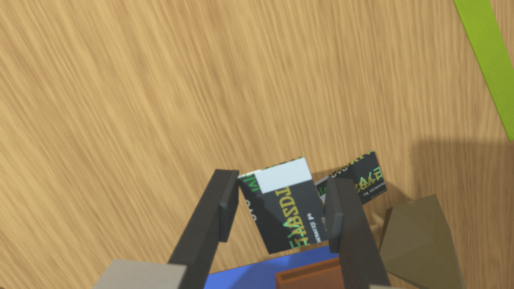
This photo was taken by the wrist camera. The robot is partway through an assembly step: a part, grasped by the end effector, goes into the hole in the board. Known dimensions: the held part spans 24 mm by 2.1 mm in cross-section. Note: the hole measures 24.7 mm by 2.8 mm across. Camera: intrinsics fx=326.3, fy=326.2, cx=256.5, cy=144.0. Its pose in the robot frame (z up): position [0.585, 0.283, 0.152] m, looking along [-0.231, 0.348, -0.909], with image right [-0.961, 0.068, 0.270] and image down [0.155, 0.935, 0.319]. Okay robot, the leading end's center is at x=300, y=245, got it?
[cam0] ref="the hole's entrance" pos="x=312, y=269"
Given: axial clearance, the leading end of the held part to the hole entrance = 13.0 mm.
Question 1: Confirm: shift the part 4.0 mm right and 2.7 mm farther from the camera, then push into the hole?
Not yet. Swing the part's tail end 17.5 degrees right, pivoting on its leading end. Twist it 21.7 degrees counterclockwise, as seen from its tail end. Then make that move, and slide it straight in.

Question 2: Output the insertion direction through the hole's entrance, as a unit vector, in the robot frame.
[0.00, 1.00, 0.00]

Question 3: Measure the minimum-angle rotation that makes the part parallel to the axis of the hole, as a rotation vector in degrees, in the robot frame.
[-8, 0, -16]

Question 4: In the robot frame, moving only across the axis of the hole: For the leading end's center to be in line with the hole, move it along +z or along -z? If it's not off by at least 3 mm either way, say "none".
none
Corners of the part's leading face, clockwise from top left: x=269, y=251, x=333, y=235, x=333, y=239, x=269, y=255
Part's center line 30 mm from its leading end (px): x=271, y=172
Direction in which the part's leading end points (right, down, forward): [0.36, 0.89, 0.27]
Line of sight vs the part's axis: 55.6 degrees
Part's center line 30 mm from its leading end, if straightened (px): x=298, y=169
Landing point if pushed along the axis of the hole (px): x=301, y=274
